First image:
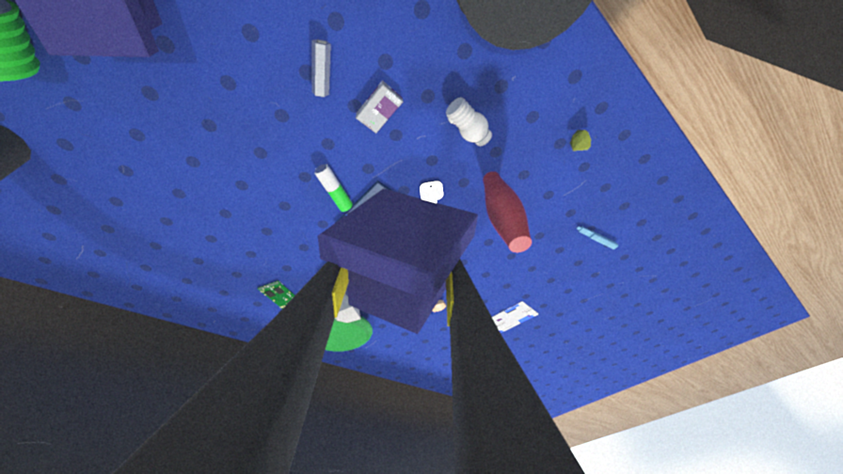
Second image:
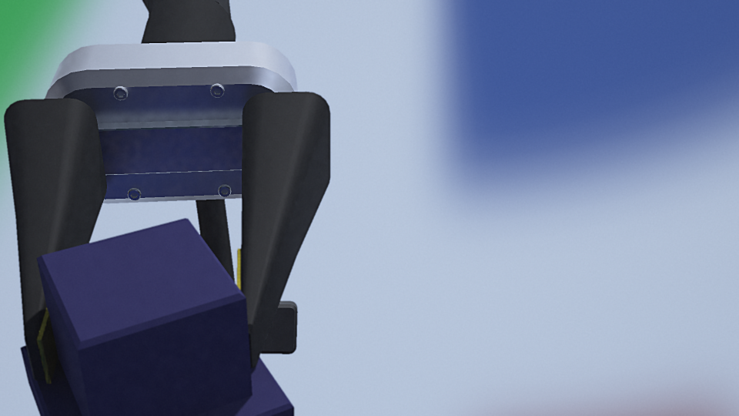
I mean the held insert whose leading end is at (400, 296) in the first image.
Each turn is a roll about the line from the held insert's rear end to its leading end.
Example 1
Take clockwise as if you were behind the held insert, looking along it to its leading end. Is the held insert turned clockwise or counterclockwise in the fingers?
clockwise
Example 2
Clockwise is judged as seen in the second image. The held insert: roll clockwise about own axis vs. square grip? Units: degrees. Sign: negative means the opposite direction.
-23.2
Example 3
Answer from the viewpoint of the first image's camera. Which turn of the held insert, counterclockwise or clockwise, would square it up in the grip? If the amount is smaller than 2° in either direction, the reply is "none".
counterclockwise
